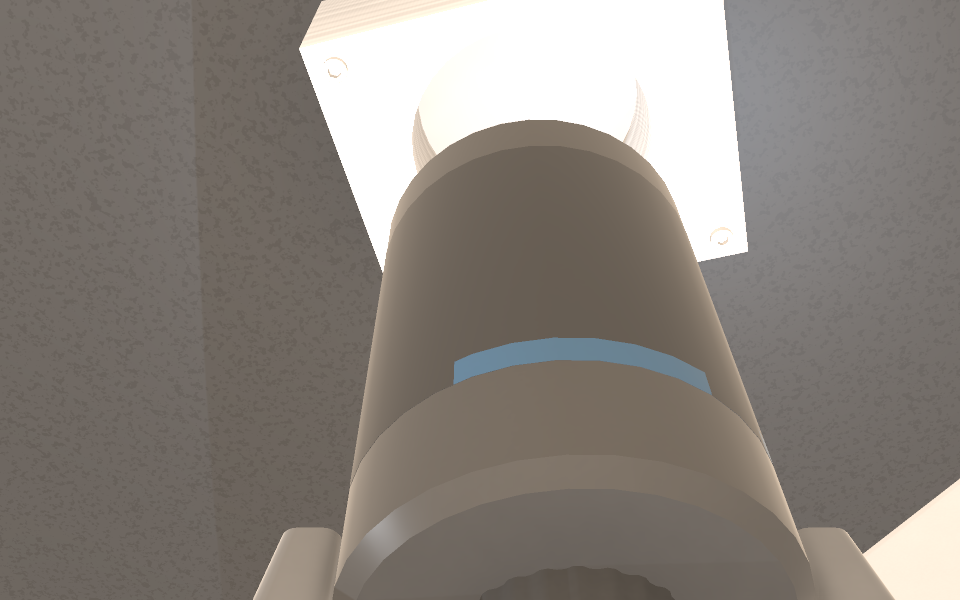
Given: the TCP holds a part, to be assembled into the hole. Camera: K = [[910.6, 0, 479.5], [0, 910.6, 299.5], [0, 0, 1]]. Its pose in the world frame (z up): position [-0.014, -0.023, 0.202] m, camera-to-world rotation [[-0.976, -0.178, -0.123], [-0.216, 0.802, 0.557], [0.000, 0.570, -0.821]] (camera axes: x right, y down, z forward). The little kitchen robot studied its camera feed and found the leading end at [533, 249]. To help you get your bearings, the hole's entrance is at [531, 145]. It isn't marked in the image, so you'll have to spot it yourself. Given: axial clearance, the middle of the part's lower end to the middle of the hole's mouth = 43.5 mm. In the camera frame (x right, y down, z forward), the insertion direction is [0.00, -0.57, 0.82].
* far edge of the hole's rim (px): [541, 246]
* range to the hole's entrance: 19.0 cm
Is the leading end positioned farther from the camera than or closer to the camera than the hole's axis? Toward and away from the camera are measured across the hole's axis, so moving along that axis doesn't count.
closer
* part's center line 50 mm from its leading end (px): [555, 467]
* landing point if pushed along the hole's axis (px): [523, 138]
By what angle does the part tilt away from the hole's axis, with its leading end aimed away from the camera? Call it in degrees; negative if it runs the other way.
0.2
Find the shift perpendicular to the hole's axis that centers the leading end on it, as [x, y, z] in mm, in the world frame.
[-2.1, 1.2, 0.0]
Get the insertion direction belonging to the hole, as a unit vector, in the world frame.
[0.00, 0.00, -1.00]
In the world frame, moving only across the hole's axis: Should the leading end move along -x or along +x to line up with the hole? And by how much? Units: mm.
-x, 2.1 mm
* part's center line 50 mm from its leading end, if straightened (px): [554, 468]
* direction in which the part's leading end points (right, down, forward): [0.00, -0.57, 0.82]
